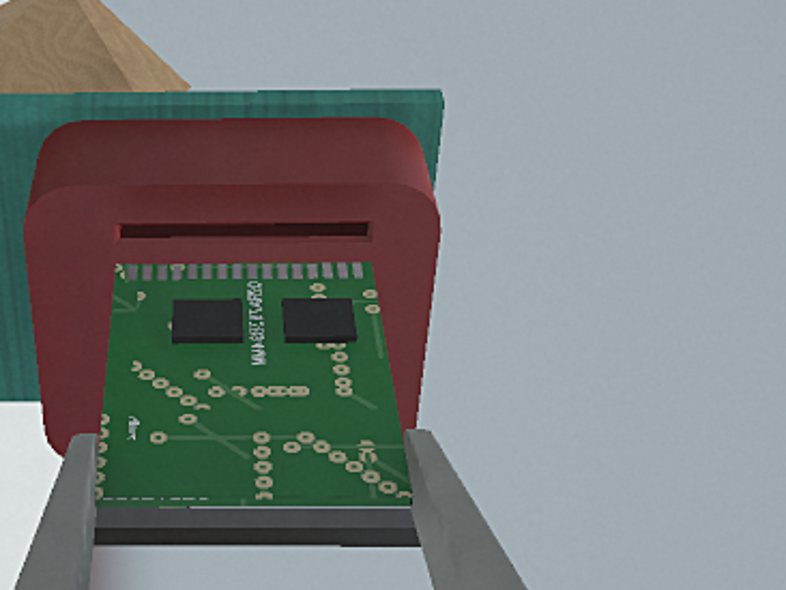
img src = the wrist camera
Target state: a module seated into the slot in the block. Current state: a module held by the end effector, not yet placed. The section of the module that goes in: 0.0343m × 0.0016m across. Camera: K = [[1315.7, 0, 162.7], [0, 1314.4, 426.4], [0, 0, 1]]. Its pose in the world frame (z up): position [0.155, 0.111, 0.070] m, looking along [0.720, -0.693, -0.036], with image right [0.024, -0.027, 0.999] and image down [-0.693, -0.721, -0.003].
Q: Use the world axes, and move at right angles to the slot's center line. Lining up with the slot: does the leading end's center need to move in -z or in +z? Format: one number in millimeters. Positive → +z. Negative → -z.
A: 0.2
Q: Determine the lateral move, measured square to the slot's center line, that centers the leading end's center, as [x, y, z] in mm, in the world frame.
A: [0.0, 0.0, 0.2]
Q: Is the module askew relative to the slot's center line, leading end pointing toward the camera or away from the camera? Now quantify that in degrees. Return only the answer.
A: toward, 1 degree
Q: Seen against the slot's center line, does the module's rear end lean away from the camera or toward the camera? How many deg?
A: away, 1 degree
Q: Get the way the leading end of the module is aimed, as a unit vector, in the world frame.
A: [1.00, -0.06, 0.00]
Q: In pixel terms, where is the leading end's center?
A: [243, 267]
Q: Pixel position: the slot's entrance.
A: [243, 232]
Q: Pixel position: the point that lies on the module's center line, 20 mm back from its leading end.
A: [246, 356]
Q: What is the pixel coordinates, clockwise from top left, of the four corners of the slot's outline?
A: [119, 227], [368, 225], [367, 238], [119, 240]
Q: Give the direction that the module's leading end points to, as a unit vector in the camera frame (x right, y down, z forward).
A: [0.02, -0.65, 0.76]
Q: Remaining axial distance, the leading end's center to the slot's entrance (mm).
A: 9.0 mm
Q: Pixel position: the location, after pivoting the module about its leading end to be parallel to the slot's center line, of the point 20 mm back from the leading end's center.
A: [246, 355]
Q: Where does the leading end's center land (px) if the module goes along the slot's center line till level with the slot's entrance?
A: [241, 232]
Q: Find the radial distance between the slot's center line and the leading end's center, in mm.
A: 0.2 mm
